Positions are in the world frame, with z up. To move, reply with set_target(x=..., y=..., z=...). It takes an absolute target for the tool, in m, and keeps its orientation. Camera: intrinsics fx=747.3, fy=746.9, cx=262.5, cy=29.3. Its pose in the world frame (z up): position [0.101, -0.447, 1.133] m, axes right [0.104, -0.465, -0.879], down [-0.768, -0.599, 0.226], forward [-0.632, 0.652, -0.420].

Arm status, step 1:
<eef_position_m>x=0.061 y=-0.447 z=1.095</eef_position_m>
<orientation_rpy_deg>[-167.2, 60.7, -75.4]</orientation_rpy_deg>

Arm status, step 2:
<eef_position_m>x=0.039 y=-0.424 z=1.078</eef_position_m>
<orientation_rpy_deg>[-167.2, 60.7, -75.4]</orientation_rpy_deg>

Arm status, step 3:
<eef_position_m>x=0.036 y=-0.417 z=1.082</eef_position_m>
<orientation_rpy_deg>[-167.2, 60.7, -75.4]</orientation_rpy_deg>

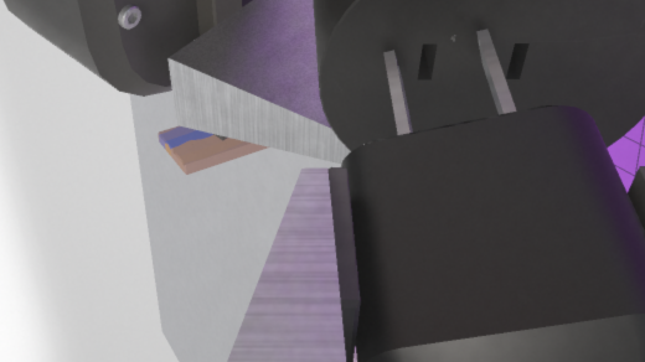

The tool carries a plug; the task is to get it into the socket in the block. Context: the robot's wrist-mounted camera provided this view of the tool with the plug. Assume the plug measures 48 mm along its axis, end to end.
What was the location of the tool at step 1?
x=0.061 y=-0.447 z=1.095

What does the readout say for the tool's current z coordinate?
1.082 m

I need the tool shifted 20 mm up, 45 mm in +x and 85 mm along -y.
set_target(x=0.081, y=-0.502, z=1.102)
